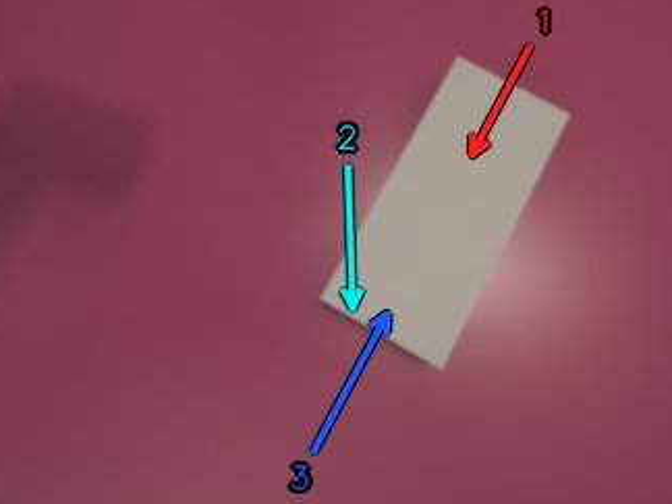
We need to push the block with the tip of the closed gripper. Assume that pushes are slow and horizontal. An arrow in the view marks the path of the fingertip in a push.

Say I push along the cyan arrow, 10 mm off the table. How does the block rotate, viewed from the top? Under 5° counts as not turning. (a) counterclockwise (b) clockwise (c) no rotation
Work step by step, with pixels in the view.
The push goes from (347, 166) to (352, 307).
In the view, it goes mostly down.
The center of mass is at (445, 208).
The push's line passes left of the center of mass.
Pushing down, left of the center of mass, turns it counterclockwise.
Answer: a
